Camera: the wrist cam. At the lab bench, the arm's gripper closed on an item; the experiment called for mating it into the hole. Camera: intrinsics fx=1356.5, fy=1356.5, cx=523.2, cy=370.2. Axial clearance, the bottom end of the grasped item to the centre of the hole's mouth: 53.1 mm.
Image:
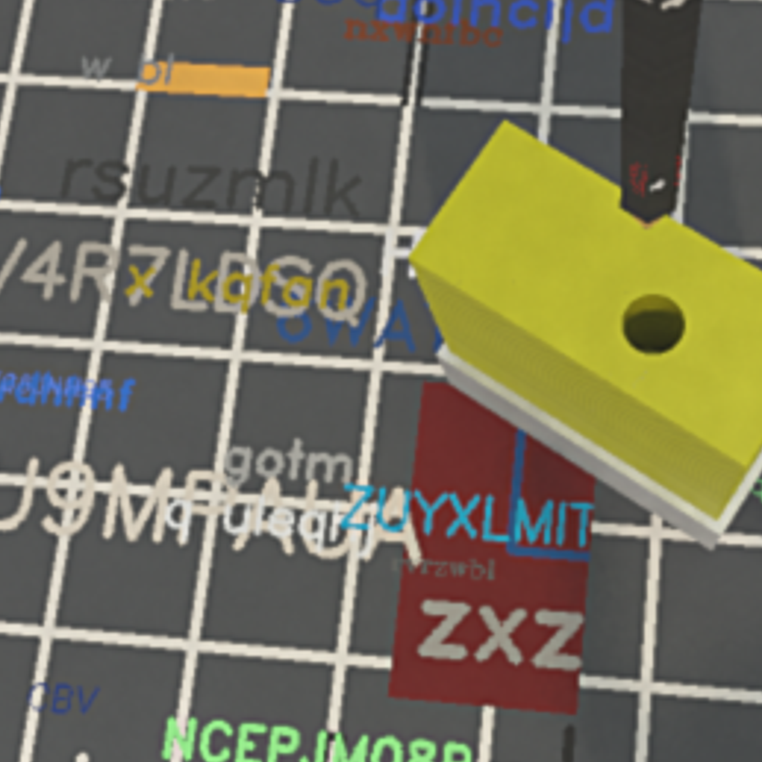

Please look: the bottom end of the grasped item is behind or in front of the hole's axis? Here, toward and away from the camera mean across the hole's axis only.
In front
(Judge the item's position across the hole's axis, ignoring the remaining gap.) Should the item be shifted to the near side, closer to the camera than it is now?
No
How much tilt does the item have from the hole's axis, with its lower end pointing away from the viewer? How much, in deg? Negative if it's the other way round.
0
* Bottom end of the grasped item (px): [646, 226]
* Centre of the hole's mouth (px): [653, 324]
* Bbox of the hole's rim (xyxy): [621, 294, 685, 354]
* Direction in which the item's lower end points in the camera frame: [0.06, 0.25, 0.97]
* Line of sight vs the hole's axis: 17 deg
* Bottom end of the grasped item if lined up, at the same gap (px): [665, 212]
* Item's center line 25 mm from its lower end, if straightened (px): [652, 151]
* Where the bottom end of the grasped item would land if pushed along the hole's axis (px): [638, 335]
